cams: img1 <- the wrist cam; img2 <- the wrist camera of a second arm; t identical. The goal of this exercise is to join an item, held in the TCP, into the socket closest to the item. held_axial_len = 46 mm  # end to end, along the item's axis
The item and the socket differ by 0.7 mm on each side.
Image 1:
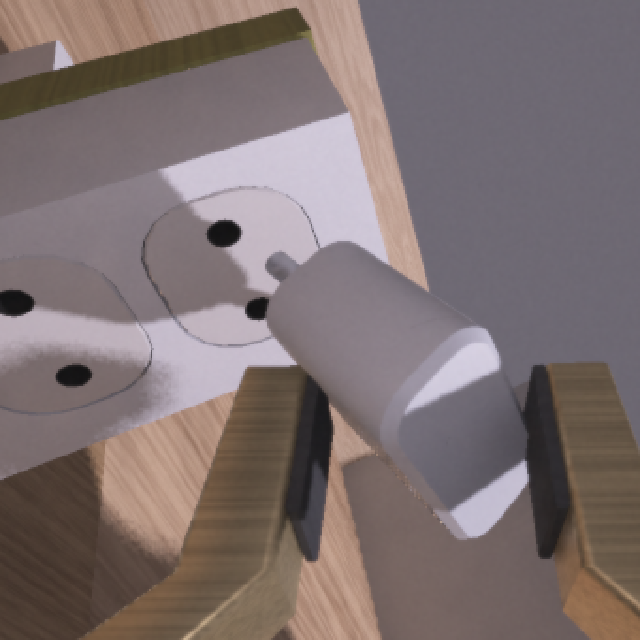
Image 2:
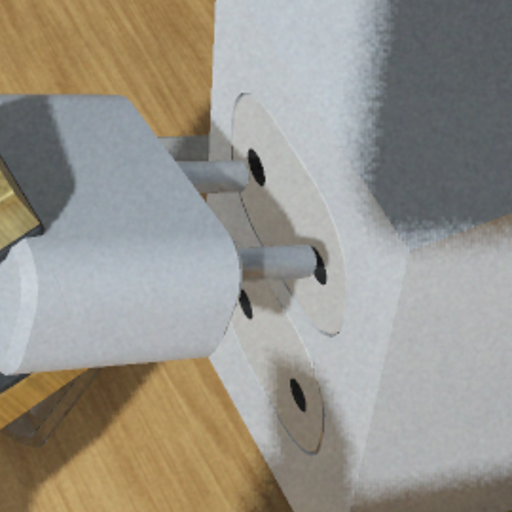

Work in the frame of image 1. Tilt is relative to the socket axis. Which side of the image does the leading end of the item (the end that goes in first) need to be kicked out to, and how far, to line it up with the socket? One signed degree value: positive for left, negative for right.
-21°

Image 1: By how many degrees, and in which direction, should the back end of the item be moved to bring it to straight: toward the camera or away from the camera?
6°, away from the camera

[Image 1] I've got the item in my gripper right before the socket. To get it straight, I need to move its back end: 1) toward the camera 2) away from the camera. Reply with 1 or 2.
2

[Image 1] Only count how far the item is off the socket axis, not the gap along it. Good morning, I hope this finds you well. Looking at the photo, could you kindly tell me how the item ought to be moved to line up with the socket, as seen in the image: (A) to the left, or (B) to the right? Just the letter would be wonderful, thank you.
A

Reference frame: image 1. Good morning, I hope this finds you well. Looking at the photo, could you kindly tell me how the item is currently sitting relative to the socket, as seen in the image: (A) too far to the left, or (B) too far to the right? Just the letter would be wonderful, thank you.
B

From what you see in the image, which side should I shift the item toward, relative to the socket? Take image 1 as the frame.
The left

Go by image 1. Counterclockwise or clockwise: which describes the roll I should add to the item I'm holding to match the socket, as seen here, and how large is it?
Clockwise, 10°.

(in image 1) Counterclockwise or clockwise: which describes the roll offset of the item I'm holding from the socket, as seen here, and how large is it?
Counterclockwise, 10°.

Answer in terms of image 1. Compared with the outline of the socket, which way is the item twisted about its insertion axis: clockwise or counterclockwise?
It's twisted counterclockwise.

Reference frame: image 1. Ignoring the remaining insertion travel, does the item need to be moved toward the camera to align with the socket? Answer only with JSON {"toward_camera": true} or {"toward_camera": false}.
{"toward_camera": true}

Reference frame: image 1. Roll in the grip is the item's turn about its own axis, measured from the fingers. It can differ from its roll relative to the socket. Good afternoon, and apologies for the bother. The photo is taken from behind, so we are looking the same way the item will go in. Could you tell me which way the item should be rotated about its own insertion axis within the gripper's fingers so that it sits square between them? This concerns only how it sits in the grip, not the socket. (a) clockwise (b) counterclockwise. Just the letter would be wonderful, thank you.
a

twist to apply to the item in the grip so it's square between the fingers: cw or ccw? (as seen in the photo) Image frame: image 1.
cw
